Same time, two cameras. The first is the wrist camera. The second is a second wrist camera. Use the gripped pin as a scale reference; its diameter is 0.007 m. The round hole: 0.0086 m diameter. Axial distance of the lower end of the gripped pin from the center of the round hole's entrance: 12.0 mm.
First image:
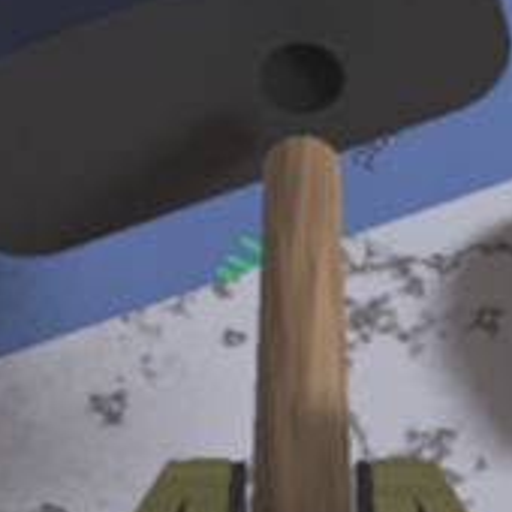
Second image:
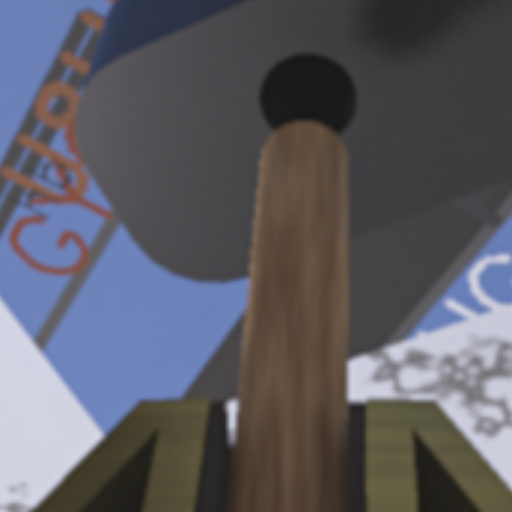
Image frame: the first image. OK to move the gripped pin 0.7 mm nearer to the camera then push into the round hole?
Yes. It's already straight, so go ahead.
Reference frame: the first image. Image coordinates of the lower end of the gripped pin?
[301, 167]
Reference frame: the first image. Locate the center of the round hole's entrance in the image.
[301, 78]
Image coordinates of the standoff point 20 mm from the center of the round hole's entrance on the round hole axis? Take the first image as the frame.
[301, 225]
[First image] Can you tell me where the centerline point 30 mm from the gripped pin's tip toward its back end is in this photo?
[301, 465]
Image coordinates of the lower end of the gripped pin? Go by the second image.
[304, 161]
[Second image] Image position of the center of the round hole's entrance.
[308, 100]
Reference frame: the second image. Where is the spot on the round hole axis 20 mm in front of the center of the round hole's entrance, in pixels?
[302, 222]
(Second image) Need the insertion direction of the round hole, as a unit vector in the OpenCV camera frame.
[0.00, -0.70, 0.72]
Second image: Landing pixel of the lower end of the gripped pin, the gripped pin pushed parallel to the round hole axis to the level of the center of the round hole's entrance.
[308, 92]
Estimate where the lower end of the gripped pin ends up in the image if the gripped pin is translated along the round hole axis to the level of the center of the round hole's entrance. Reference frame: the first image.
[301, 84]
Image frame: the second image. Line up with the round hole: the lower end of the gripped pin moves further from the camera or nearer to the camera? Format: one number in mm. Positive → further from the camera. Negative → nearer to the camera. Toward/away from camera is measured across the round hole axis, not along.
+0.7
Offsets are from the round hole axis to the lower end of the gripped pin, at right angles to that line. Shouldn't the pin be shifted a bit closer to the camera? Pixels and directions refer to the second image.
No
